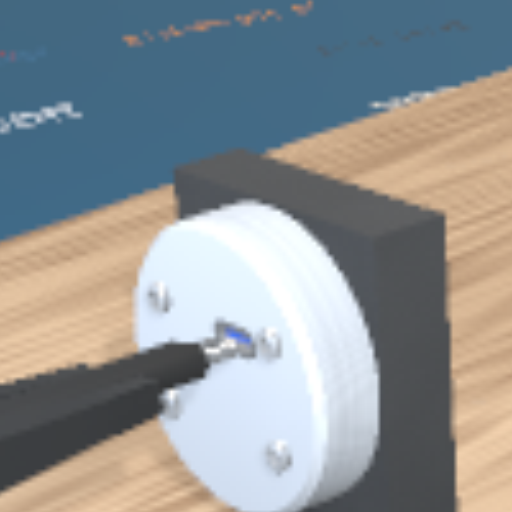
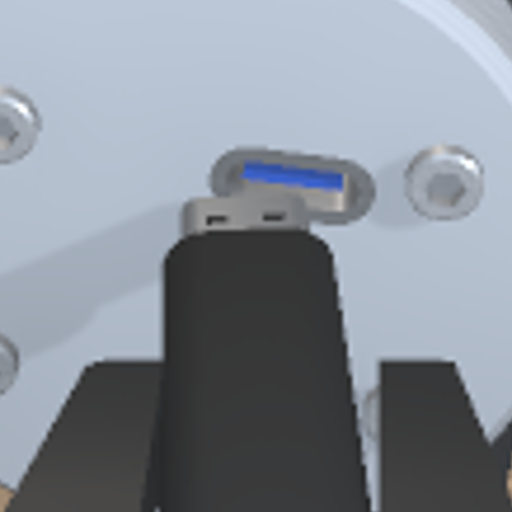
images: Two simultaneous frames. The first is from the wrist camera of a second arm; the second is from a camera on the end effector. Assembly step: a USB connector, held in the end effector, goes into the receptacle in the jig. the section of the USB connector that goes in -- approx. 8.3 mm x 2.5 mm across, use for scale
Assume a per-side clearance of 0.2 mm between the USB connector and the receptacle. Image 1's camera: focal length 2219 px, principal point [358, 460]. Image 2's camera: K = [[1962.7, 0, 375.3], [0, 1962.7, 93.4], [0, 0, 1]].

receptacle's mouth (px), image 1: [234, 339]
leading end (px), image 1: [221, 347]
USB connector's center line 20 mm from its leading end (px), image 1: [122, 382]
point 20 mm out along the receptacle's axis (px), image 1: [128, 377]
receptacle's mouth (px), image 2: [292, 186]
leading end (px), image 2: [244, 210]
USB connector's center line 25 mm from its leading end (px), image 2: [260, 434]
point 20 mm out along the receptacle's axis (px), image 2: [281, 366]
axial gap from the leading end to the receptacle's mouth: 0.5 mm
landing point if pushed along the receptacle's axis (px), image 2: [244, 206]
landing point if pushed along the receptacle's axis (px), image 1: [224, 346]

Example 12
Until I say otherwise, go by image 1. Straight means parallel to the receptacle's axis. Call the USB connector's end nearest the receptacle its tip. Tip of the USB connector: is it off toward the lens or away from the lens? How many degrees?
Away from the lens, 5.5°

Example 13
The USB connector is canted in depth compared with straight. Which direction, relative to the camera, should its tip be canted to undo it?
Toward the camera

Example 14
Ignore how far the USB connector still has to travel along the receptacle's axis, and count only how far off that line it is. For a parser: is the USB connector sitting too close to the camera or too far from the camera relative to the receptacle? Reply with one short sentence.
It is too far from the camera.

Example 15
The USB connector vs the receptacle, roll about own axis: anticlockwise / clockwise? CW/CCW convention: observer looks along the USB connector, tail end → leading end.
anticlockwise

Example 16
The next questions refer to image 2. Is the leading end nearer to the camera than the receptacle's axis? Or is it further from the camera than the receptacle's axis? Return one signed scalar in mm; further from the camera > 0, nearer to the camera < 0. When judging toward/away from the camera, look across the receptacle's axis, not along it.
+1.8

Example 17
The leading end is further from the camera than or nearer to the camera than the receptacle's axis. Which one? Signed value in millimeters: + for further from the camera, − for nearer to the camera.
+1.8
